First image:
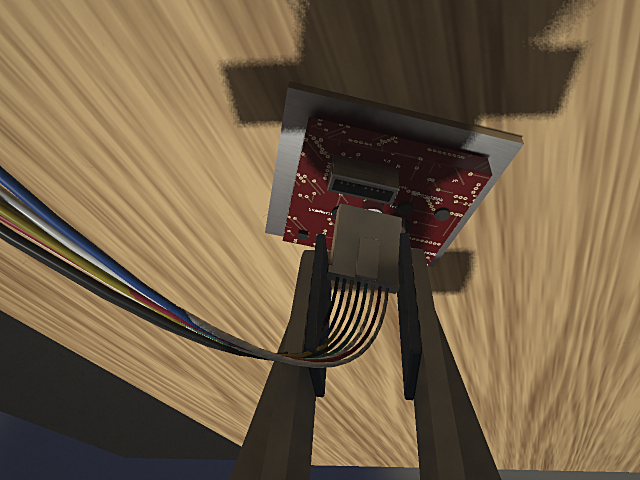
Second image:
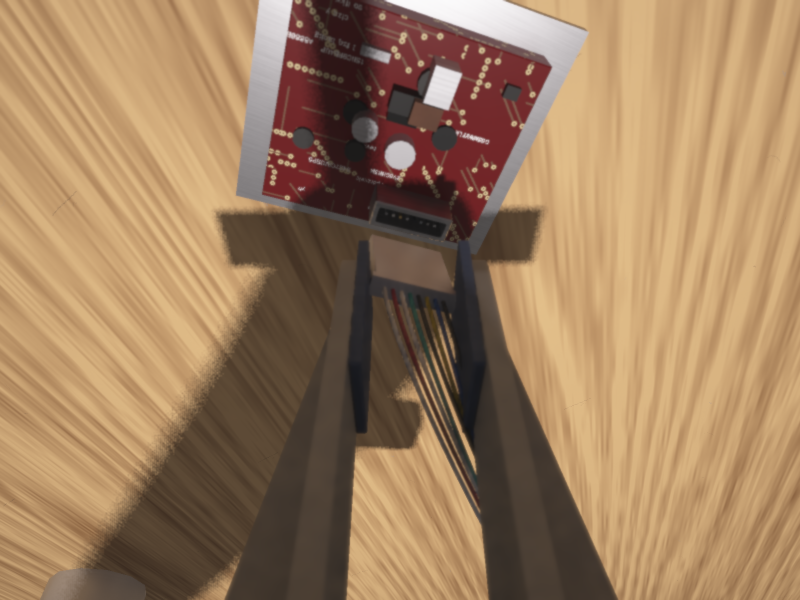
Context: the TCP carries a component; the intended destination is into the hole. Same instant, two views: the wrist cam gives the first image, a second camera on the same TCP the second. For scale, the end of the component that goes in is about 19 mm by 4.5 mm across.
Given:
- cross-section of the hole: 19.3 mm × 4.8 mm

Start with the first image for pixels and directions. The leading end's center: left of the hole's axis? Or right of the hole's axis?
Right

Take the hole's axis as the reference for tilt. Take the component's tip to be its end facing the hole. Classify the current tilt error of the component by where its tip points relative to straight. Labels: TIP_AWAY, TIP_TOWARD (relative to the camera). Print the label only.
TIP_TOWARD

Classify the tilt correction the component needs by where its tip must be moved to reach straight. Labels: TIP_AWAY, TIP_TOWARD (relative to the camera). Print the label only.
TIP_AWAY
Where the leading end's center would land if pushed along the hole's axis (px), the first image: (369, 188)

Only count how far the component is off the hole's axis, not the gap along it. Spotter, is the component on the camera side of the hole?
Yes
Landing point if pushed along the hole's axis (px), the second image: (402, 226)
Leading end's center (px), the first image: (369, 213)
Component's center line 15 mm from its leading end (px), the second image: (410, 278)
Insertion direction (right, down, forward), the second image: [-0.03, -0.66, 0.75]
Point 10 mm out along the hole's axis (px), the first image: (361, 213)
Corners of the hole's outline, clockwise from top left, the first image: (335, 178), (394, 191), (389, 202), (331, 189)
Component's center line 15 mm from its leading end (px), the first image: (364, 258)

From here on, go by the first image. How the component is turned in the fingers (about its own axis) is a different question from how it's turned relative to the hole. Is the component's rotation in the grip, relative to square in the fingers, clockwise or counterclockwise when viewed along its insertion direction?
Clockwise
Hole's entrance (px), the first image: (362, 190)
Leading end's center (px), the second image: (404, 250)
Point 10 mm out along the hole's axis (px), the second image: (412, 244)
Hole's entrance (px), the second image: (411, 222)
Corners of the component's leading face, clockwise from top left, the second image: (371, 233), (441, 251), (435, 266), (366, 249)

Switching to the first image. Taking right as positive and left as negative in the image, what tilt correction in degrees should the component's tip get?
-3.5°

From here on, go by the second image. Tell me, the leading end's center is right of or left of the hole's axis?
Left

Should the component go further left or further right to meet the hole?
right

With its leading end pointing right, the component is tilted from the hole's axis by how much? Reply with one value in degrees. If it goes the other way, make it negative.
-4.5

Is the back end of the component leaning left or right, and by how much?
Right, 4.5°
